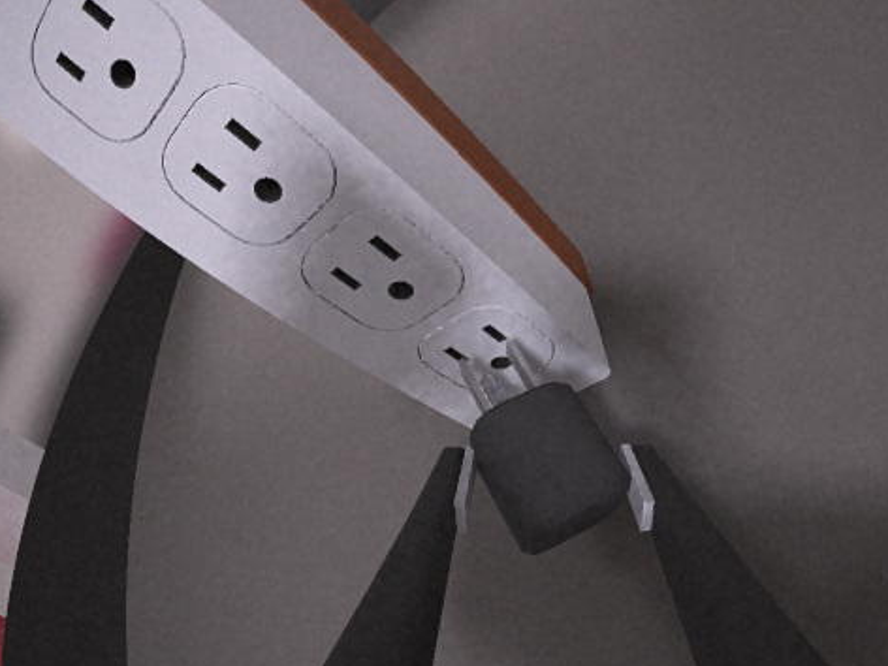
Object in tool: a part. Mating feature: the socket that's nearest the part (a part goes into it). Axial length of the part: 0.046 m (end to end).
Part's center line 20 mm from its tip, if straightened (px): (493, 435)
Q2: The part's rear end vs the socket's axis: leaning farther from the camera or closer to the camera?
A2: Farther
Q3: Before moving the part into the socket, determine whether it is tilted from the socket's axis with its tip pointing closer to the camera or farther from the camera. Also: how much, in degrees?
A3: 5° closer
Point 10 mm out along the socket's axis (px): (490, 384)
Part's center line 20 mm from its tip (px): (522, 429)
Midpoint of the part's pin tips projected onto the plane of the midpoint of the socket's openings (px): (484, 351)
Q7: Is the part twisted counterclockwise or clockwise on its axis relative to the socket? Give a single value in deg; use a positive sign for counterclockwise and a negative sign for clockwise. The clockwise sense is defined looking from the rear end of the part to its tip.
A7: -35
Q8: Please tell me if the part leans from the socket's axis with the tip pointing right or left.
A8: Left
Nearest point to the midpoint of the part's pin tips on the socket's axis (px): (489, 368)
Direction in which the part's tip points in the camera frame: [-0.46, -0.70, 0.54]
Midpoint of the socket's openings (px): (487, 353)
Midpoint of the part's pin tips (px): (486, 366)
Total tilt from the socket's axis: 21°
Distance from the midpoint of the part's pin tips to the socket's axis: 1.3 mm
